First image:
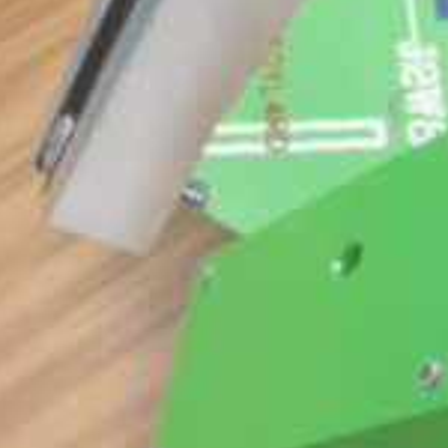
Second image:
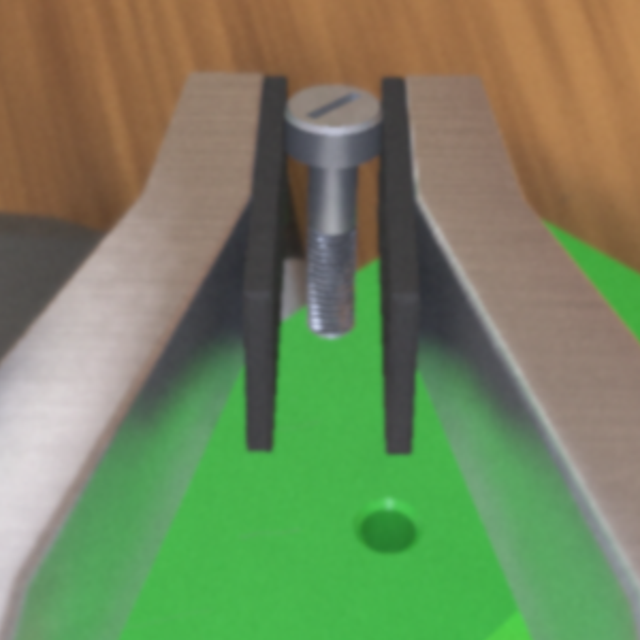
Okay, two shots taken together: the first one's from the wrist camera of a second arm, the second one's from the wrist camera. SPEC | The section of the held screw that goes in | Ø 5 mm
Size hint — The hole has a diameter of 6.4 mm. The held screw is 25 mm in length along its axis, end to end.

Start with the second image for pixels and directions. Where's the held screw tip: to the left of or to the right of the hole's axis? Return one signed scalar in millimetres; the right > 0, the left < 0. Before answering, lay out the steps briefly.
Tip at (330, 324), hole at (388, 526)
Gap along the axis ≈ 31.2 mm
Pushed straight in, it lands at (328, 526)
Its miss has a component of 60.2 px to the left
Scale that way ≈ 8.77 px/mm
Offset = 60.2 / 8.77 = 6.9 mm
Answer: -6.9
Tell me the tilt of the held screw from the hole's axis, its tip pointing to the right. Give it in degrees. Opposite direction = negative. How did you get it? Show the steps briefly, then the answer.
Tip at (330, 324)
20 mm back along its center line: (333, 155)
If it were straight, that would be at (333, 168)
The difference has a component of 0.7 px to the left
At about 10.55 px/mm, that's 0.7 / 10.55 = 0.1 mm
Its tail end leans asin(0.1 / 20) = 0° that way
Answer: 0
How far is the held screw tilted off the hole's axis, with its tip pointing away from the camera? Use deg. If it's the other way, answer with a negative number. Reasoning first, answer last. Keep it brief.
Tip at (330, 324)
20 mm back along its center line: (333, 155)
If it were straight, that would be at (333, 168)
The difference has a component of 13.8 px further from the camera
At about 6.26 px/mm, that's 13.8 / 6.26 = 2.2 mm
Its tail end leans asin(2.2 / 20) = 6° that way, so its tip points nearer to the camera
Answer: -6
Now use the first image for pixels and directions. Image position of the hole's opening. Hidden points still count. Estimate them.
(347, 260)
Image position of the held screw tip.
(204, 198)
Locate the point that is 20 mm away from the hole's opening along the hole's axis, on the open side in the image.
(252, 211)
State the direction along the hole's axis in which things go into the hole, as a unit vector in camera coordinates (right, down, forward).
[0.81, 0.42, 0.42]
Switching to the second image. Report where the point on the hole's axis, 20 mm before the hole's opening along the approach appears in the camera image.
(394, 402)
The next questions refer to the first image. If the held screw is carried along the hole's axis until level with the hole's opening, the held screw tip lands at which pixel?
(360, 277)
